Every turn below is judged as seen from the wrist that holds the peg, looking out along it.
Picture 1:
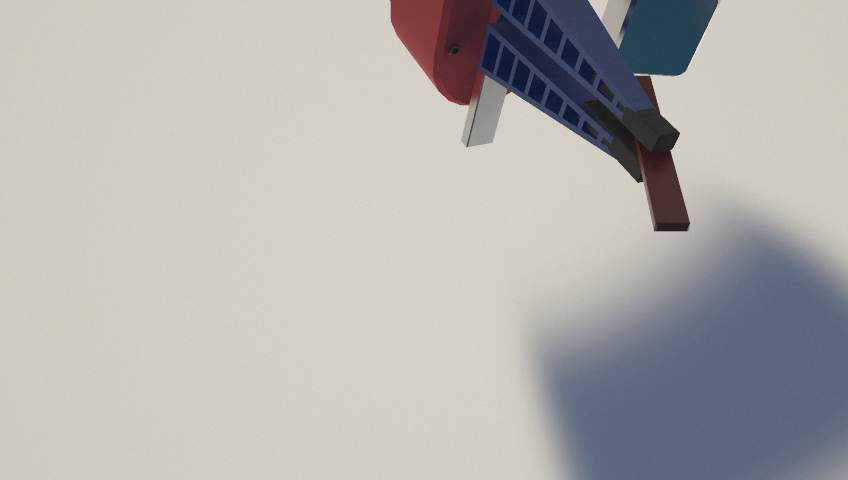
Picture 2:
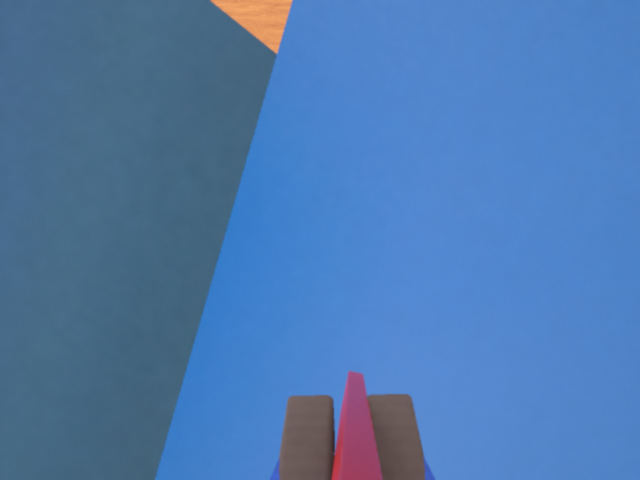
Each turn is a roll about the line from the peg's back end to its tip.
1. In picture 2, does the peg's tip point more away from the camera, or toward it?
away
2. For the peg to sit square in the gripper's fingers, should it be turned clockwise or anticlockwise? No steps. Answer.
anticlockwise
